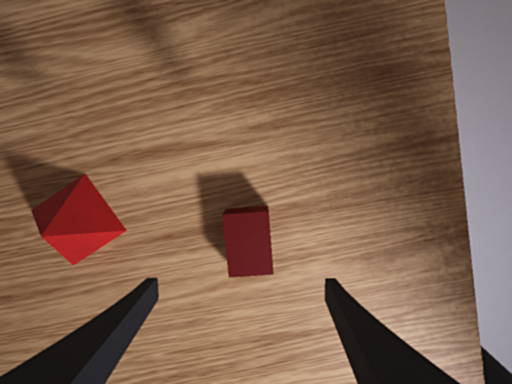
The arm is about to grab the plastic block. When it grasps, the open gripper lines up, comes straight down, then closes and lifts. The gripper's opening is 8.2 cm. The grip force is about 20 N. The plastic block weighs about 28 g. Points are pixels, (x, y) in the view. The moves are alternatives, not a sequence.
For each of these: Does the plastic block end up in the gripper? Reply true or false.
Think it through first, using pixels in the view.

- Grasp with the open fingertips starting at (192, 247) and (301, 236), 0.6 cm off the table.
Way in: clear.
The fingers overlap it by 1.5 cm from their tips.
Width at the pads: 3.2 cm
Once gripped, the pads press on it head-on.
Weight: about 28 g
Center of mass: (248, 240), 0.2 cm horizontally from the middle of where it's gripped
The pads can hold that.
Answer: true

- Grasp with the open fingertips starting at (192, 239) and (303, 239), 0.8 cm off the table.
Way in: clear.
The fingers overlap it by 1.3 cm from their tips.
Width at the pads: 3.2 cm
Once gripped, the pads press on it head-on.
Weight: about 28 g
Center of mass: (248, 240), 0.0 cm horizontally from the middle of where it's gripped
The pads can hold that.
Answer: true

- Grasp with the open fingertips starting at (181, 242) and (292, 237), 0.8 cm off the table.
Way in: clear.
The fingers overlap it by 1.2 cm from their tips.
Width at the pads: 3.2 cm
Once gripped, the pads press on it head-on.
Weight: about 28 g
Center of mass: (248, 240), 0.0 cm horizontally from the middle of where it's gripped
The pads can hold that.
Answer: true

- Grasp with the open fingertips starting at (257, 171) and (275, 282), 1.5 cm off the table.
Way in: clear.
The fingers overlap it by 0.5 cm from their tips.
Width at the pads: 4.5 cm
Once gripped, the pads press on it head-on.
Weight: about 28 g
Center of mass: (248, 240), 1.4 cm horizontally from the middle of where it's gripped
The pads can hold that.
Answer: true

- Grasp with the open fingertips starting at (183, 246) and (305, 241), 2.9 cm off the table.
Way in: clear.
Between the pads: nothing. They close 0.8 cm short of it.
Answer: false

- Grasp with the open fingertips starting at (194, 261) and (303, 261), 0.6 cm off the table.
Way in: clear.
The fingers overlap it by 1.4 cm from their tips.
Width at the pads: 3.2 cm
Once gripped, the pads press on it head-on.
Weight: about 28 g
Center of mass: (248, 240), 1.9 cm horizontally from the middle of where it's gripped
The pads can hold that.
Answer: true

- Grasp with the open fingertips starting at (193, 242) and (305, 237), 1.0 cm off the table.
Way in: clear.
The fingers overlap it by 1.1 cm from their tips.
Width at the pads: 3.2 cm
Once gripped, the pads press on it head-on.
Weight: about 28 g
Center of mass: (248, 240), 0.0 cm horizontally from the middle of where it's gripped
The pads can hold that.
Answer: true
